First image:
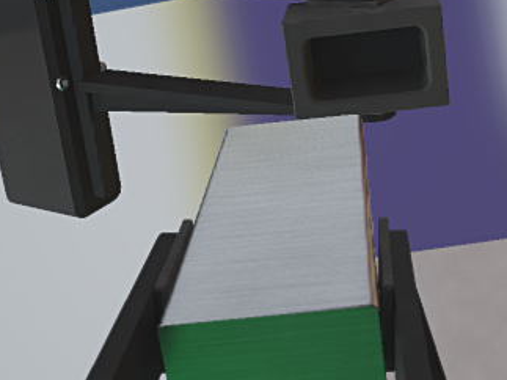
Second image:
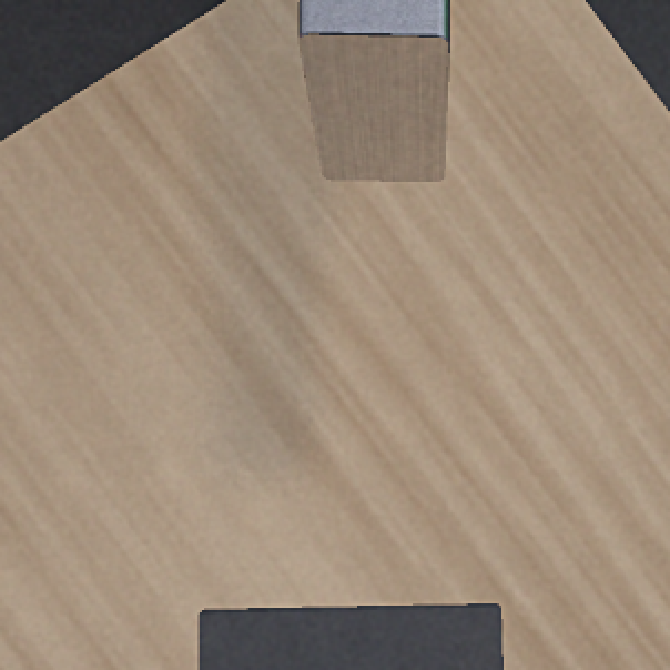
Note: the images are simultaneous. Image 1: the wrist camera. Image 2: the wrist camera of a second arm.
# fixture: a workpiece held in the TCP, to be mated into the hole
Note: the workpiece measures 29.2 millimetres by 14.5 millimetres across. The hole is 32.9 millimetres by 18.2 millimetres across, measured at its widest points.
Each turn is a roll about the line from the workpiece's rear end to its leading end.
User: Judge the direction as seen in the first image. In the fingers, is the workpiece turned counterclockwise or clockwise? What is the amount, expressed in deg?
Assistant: Counterclockwise, 5°

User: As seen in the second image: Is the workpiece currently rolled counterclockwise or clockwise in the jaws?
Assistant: Clockwise

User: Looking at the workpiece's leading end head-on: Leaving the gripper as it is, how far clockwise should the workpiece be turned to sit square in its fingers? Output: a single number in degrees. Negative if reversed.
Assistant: -5
